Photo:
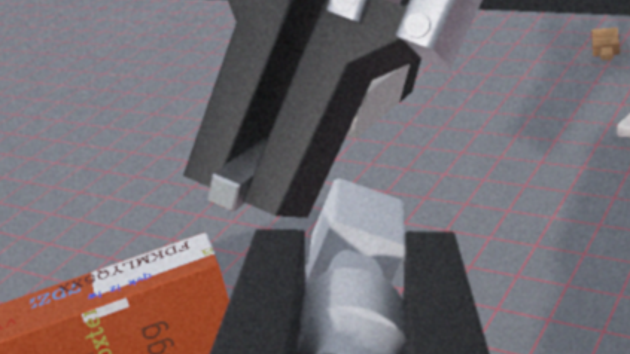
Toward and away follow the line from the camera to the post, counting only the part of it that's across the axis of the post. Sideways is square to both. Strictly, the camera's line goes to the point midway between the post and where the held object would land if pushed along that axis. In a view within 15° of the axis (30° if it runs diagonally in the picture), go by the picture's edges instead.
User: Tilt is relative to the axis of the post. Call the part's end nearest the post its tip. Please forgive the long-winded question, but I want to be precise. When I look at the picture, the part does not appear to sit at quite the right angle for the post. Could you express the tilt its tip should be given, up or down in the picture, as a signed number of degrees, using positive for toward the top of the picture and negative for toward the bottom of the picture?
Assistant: -17°

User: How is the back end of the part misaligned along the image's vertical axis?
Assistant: Tilted down

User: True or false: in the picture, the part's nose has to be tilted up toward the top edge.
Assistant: False

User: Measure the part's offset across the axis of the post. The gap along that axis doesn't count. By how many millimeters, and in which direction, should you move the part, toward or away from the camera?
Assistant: 20.4 mm away from the camera

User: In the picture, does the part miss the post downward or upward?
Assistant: It misses downward in the picture.

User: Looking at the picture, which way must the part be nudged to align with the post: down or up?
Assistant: Up

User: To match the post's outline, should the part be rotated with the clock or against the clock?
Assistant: against

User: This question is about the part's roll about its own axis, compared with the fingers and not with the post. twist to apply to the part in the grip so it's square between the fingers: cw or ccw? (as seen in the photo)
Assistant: ccw

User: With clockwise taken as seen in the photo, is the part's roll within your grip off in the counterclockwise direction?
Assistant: No

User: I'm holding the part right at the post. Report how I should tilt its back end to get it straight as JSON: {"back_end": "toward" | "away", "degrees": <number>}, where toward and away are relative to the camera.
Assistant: {"back_end": "away", "degrees": 13}

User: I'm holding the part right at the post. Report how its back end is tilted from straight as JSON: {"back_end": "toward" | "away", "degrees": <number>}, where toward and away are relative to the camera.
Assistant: {"back_end": "toward", "degrees": 13}
